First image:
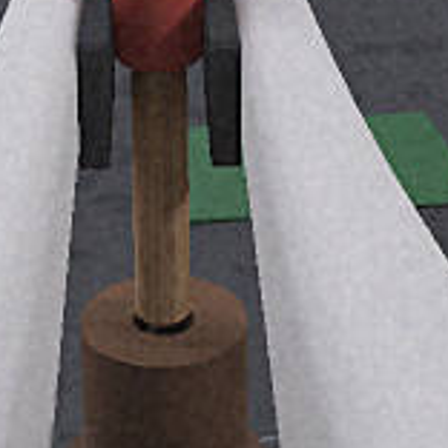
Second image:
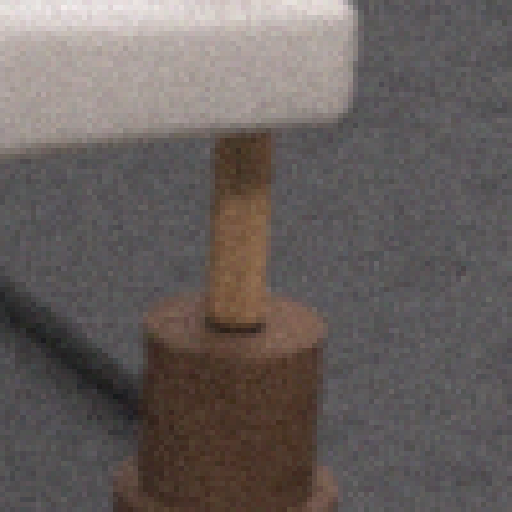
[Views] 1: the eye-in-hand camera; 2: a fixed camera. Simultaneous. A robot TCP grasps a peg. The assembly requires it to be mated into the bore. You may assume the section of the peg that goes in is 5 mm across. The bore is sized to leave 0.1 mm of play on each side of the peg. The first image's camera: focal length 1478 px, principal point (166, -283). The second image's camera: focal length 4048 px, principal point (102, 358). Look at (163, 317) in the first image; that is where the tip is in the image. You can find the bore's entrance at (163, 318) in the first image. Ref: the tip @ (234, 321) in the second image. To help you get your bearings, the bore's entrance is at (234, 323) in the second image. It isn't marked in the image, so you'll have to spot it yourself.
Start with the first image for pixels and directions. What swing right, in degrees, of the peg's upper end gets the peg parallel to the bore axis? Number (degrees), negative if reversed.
0.0
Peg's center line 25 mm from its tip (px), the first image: (158, 57)
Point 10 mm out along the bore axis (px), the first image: (161, 216)
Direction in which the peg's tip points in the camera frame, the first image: [0.02, 0.99, 0.15]
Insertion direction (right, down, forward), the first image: [0.02, 0.99, 0.15]
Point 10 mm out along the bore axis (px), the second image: (241, 212)
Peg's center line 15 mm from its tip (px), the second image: (243, 154)
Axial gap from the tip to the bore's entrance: 0 mm
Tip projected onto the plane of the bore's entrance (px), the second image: (233, 323)
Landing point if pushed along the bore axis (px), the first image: (163, 318)

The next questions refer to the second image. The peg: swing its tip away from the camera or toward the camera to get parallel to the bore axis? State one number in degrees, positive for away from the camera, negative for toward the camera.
0.0

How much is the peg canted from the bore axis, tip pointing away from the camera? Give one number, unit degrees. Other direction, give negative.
0.0
